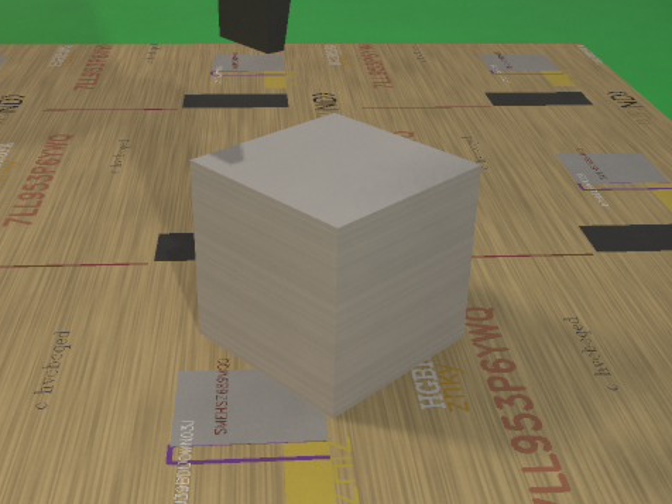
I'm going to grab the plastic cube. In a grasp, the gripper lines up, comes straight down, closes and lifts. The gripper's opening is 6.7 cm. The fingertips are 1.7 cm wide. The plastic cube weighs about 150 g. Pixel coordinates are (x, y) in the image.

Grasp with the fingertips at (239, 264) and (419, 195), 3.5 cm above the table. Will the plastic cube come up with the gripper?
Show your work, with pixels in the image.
Way in: clear.
The fingers overlap it by 2.0 cm from their tips.
Width at the pads: 5.5 cm
Once gripped, the pads press on it head-on.
Weight: about 150 g
Center of mass: (333, 253), 0.1 cm horizontally from the middle of where it's gripped
The pads can hold that.
Answer: Yes
